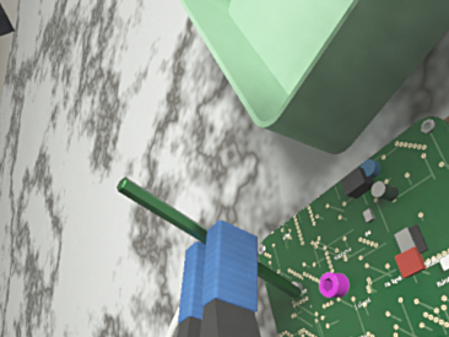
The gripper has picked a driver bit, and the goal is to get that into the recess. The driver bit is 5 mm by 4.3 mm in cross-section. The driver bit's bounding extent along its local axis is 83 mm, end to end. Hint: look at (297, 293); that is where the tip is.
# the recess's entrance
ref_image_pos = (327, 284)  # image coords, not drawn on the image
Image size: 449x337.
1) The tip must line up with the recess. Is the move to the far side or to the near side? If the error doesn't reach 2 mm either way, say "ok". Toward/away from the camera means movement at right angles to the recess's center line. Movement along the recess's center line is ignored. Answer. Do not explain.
near side
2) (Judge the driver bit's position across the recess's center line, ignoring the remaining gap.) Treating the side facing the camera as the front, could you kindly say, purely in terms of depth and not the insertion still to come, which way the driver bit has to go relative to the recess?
Toward the front
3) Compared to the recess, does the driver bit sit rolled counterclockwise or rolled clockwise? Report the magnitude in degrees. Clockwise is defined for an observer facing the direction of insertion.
Unclear from this view: somewhere between 9 deg clockwise and 21 deg counterclockwise. A closer look or another angle would help.
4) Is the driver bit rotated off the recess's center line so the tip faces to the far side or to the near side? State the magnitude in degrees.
3 deg to the far side
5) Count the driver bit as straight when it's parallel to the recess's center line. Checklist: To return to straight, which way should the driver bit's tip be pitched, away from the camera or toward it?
The tip should be pitched 3° toward the camera.
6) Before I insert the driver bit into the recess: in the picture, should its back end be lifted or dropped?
Dropped
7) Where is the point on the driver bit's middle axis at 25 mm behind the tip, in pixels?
(256, 267)
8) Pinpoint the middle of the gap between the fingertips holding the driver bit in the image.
(220, 243)
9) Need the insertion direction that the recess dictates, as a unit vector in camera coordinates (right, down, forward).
[0.76, 0.09, 0.64]
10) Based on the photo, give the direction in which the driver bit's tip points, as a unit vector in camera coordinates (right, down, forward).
[0.66, 0.43, 0.61]
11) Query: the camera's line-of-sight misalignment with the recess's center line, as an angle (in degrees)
40
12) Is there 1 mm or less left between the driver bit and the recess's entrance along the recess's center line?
no
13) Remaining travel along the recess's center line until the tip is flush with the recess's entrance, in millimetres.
7.4 mm
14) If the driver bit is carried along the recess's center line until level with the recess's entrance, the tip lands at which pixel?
(309, 293)
